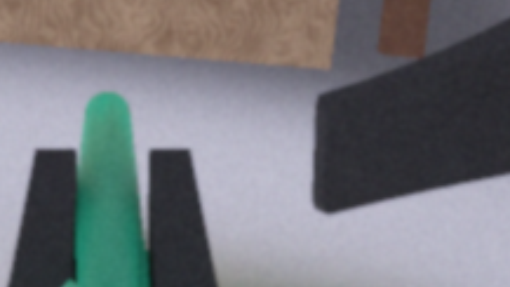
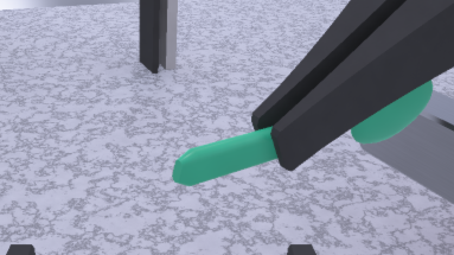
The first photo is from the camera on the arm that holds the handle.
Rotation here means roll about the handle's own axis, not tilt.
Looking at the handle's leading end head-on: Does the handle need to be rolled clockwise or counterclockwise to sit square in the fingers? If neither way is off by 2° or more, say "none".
Counterclockwise
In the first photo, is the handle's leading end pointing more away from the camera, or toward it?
Away
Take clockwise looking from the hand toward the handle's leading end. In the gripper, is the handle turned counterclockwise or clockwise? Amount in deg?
7° counterclockwise
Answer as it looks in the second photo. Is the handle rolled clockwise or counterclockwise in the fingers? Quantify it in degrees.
7° clockwise
